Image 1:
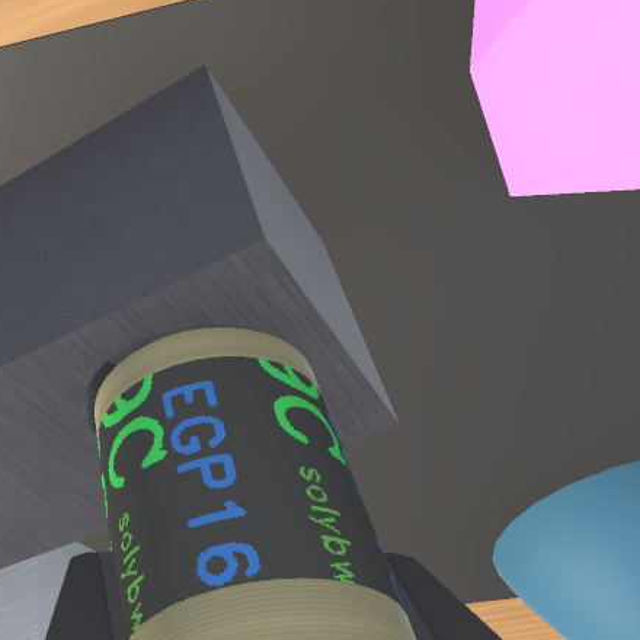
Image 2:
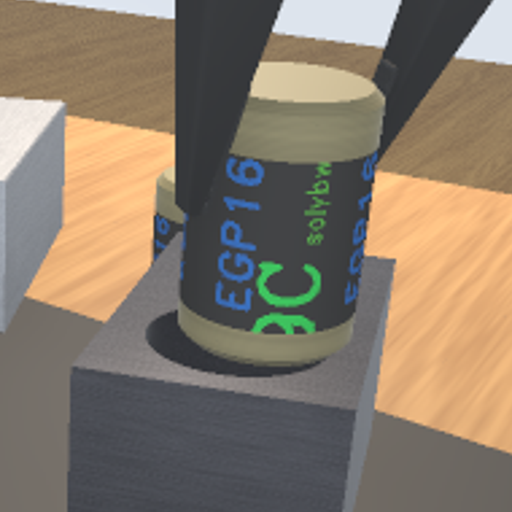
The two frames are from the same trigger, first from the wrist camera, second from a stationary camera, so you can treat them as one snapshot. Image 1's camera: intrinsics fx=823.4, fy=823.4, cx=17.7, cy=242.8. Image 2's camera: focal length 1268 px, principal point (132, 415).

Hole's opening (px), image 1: (195, 400)
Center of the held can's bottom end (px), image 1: (201, 393)
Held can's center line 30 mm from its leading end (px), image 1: (244, 568)
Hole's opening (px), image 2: (237, 338)
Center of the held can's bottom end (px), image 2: (263, 332)
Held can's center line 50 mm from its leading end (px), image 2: (289, 84)
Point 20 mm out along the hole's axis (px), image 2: (245, 246)
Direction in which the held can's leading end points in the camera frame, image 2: [-0.05, 0.88, 0.47]
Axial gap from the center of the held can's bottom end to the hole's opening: 3.6 mm
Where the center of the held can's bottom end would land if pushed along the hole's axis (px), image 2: (261, 348)
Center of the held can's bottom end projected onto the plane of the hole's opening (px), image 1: (197, 376)

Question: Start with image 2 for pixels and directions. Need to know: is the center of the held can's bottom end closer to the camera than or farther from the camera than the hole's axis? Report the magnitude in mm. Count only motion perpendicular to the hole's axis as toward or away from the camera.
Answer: Closer, 4.2 mm

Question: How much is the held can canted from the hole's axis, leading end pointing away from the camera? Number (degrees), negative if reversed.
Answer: 2

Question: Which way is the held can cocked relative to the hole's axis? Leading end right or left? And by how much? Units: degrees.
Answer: 0 deg

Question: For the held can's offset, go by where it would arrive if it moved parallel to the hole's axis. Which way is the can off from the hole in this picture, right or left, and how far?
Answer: Right, 5.1 mm

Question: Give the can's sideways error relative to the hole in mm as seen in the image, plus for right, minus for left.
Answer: +5.1 mm

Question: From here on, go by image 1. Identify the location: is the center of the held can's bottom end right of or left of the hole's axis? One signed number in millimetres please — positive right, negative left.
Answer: 1.1

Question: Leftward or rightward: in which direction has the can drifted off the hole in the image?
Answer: Rightward
